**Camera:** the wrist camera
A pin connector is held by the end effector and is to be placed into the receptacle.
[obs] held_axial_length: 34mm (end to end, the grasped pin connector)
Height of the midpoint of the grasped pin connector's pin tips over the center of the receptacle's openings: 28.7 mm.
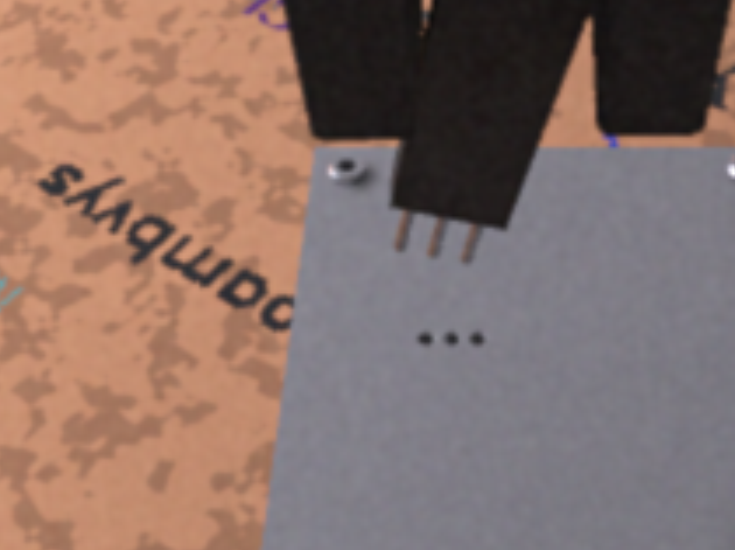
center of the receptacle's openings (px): (452, 338)
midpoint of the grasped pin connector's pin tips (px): (433, 253)
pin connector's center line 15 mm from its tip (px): (467, 139)
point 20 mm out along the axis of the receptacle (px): (443, 225)
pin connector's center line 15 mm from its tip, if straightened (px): (422, 130)
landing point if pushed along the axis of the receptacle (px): (448, 416)
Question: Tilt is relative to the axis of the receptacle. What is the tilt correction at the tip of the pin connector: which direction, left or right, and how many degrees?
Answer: Right, 16°
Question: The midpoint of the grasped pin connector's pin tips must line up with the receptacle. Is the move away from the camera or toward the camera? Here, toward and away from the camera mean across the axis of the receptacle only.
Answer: away
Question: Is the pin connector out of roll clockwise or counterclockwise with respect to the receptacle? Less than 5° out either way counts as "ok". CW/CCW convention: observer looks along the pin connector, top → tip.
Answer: ok
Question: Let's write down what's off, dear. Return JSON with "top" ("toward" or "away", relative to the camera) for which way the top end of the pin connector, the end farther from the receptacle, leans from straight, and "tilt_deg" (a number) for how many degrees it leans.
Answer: {"top": "toward", "tilt_deg": 3}
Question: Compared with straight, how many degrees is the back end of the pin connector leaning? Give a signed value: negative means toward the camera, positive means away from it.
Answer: -3°
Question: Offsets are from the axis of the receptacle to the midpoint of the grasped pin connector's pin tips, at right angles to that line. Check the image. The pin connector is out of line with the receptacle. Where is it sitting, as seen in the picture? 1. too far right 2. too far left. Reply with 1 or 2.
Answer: 2
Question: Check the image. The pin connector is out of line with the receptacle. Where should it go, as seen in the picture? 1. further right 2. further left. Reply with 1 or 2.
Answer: 1
